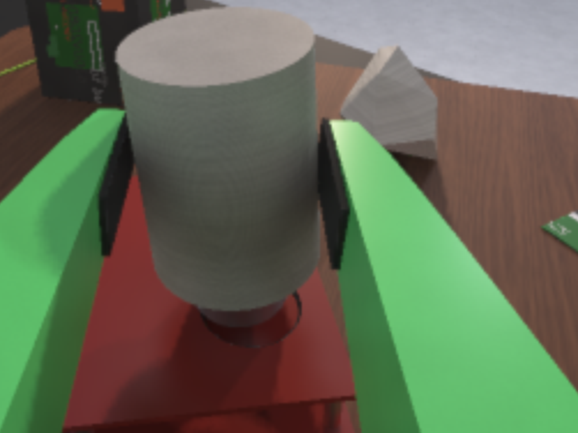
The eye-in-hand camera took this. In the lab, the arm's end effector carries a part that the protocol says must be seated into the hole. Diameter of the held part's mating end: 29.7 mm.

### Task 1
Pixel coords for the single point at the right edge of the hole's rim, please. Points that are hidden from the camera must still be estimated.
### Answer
(298,305)

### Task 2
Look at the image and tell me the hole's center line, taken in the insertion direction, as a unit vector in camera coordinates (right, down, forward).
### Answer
[0.04, 0.89, 0.45]

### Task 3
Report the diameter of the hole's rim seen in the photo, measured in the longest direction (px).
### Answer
96 px

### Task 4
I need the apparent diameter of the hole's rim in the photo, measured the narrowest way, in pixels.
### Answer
75 px

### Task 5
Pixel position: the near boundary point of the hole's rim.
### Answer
(250,344)

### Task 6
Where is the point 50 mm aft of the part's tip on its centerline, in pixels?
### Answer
(226,156)

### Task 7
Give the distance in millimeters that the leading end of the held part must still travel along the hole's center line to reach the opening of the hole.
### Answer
3.4 mm

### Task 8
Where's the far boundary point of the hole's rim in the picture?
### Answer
(249,269)

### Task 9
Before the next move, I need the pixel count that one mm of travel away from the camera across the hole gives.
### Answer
2.5

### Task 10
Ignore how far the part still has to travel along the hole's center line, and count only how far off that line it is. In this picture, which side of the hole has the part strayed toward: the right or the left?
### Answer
It has strayed toward the left.

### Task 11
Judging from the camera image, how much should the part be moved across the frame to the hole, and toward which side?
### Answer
2.9 mm toward the right

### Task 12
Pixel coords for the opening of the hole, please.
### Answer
(250,304)

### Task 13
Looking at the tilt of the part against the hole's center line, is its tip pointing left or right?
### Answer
right

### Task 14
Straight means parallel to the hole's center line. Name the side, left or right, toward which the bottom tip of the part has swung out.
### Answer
right

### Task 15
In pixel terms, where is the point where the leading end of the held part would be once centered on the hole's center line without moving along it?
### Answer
(250,296)

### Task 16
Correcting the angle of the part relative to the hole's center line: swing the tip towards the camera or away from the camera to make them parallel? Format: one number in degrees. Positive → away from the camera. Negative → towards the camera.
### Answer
+1

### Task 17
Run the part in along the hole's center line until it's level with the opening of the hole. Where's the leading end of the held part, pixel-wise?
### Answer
(240,299)

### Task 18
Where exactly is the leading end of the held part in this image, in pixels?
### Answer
(240,291)

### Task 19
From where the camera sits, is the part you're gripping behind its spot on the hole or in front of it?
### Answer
Behind

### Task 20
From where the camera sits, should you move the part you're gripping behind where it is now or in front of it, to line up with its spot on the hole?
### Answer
In front
